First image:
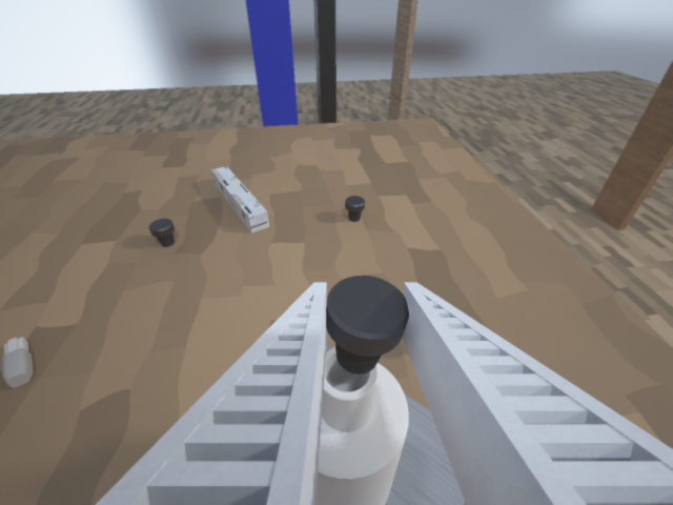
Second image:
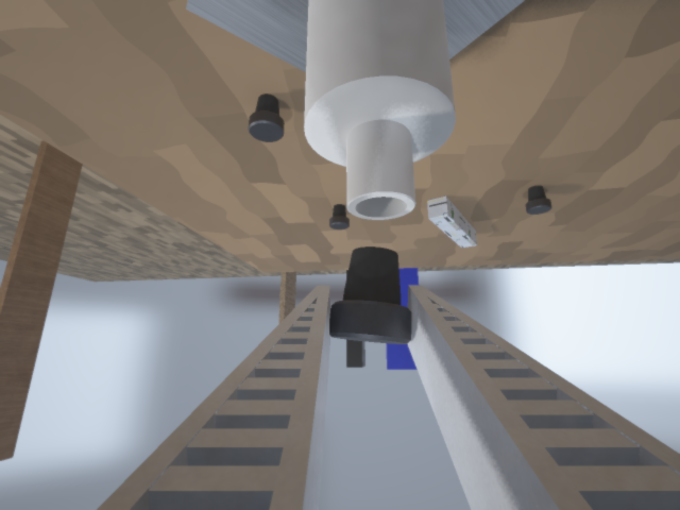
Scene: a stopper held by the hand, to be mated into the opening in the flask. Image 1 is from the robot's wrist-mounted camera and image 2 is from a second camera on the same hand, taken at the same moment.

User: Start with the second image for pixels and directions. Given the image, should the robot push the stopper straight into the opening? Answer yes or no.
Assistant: No. Tilt the stopper's rear end 5° right, pivoting on its leading end. Shift the stopper 2 mm right and 5 mm farther from the camera. Then push it straight in.
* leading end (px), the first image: (357, 354)
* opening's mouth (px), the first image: (347, 370)
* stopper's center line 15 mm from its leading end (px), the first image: (363, 325)
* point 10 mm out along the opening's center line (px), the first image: (347, 354)
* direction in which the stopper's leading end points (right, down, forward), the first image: [-0.09, 0.77, 0.63]
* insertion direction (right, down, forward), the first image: [0.00, 0.77, 0.63]
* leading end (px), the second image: (374, 253)
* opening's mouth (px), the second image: (380, 207)
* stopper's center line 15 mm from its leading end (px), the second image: (371, 303)
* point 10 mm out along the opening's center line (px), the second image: (381, 236)
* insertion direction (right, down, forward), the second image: [0.00, -0.96, 0.28]
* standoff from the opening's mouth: 17 mm
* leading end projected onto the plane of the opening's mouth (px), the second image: (373, 201)
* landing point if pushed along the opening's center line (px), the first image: (355, 382)
